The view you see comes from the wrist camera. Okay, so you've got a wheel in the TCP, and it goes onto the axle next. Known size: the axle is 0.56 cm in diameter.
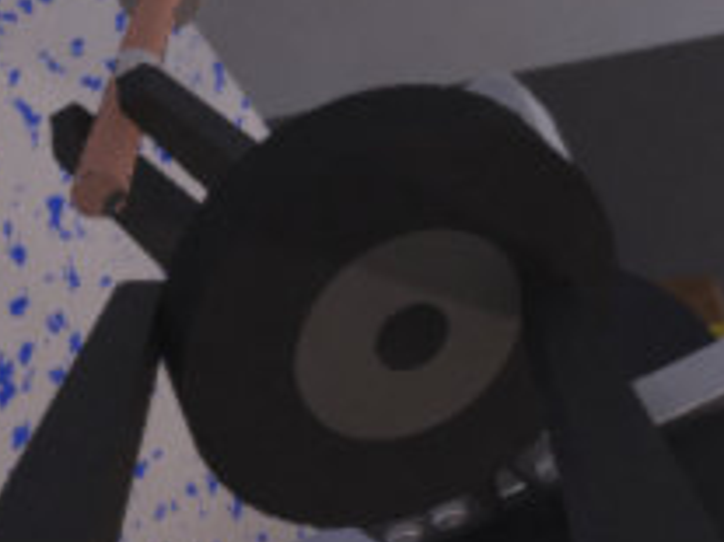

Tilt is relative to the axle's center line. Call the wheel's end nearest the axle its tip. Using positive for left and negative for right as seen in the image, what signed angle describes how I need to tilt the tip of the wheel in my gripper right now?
-20.0°

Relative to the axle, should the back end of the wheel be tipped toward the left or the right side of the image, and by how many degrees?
Toward the left side, 20.0 degrees

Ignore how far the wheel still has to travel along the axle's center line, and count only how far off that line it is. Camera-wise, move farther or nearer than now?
Nearer

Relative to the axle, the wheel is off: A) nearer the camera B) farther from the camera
B

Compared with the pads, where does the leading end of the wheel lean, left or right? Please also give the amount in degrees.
20.5 deg left

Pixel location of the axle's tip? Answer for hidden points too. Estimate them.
(97, 195)

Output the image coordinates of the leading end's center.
(374, 280)

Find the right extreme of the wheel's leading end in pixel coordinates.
(564, 261)

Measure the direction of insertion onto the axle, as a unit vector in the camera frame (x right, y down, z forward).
[-0.03, -0.37, 0.93]

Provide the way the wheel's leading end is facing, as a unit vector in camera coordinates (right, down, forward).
[-0.37, -0.36, 0.86]

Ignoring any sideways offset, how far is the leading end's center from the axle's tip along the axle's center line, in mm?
8.0 mm

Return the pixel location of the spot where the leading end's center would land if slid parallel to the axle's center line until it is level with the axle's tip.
(371, 234)

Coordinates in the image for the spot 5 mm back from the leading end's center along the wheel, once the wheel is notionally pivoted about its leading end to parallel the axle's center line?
(375, 312)

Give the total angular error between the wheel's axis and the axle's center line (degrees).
20.1
